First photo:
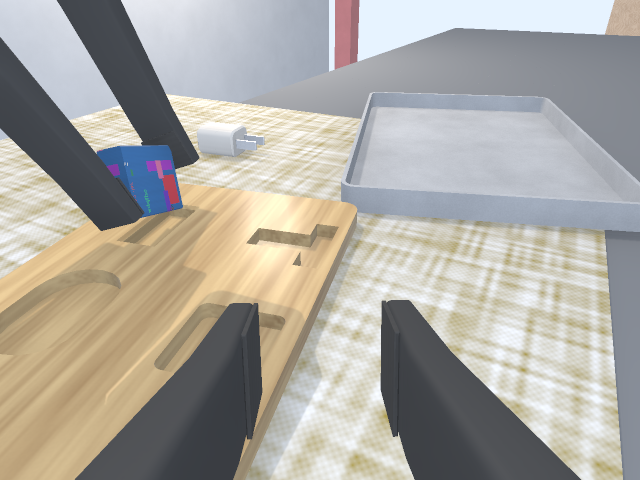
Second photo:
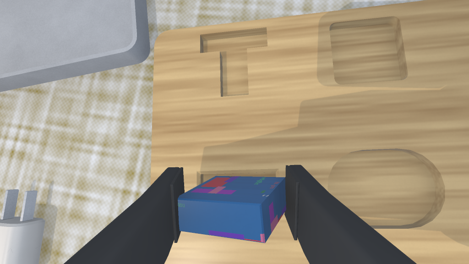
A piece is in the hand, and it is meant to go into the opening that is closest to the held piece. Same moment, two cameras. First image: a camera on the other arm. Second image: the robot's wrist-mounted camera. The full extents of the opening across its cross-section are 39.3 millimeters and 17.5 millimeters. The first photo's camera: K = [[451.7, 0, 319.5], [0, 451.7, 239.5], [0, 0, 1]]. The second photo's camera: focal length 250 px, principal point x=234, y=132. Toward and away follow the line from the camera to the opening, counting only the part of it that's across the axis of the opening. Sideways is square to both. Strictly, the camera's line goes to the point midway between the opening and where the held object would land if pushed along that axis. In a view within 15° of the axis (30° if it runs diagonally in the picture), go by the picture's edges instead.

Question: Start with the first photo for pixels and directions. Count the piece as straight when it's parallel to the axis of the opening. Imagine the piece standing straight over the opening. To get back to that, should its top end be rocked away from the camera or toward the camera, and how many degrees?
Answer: Toward the camera, 23.2 degrees.
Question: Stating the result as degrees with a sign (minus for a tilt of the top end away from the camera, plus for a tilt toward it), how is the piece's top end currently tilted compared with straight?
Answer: -23.2°
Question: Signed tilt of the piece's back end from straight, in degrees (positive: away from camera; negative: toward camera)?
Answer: +23.2°
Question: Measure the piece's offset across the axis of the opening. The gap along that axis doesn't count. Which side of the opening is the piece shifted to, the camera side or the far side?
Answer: The camera side, 6.1 mm.
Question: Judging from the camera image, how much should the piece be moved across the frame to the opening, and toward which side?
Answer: 3.9 mm toward the right
